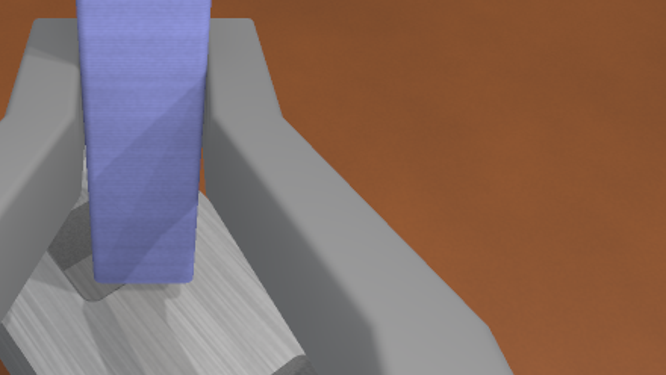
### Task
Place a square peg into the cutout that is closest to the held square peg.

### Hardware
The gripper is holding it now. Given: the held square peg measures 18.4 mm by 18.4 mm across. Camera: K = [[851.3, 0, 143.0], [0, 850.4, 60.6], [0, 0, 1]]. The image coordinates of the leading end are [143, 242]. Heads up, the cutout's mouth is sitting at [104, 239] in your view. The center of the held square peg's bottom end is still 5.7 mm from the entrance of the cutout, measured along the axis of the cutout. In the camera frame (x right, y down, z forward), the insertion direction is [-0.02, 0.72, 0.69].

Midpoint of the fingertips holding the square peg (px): [143, 61]
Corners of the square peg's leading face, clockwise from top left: [97, 204], [189, 204], [193, 283], [93, 283]
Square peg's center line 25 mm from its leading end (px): [143, 152]
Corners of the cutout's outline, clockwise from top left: [33, 229], [116, 183], [175, 249], [90, 303]
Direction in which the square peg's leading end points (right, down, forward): [0.00, 0.76, 0.66]
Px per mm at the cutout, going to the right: 5.0
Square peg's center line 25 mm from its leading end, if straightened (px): [146, 158]
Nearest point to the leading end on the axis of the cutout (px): [103, 222]
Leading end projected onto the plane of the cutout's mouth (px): [142, 258]
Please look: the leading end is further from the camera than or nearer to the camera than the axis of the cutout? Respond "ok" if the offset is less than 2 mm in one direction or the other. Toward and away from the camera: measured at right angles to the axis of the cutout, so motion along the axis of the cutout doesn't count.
Nearer
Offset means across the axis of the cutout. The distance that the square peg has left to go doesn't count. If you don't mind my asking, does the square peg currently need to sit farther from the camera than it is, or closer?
farther
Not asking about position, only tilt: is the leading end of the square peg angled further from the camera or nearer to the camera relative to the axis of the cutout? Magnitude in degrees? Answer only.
Nearer, 3°
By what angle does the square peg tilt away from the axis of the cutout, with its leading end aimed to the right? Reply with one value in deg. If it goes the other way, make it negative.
1
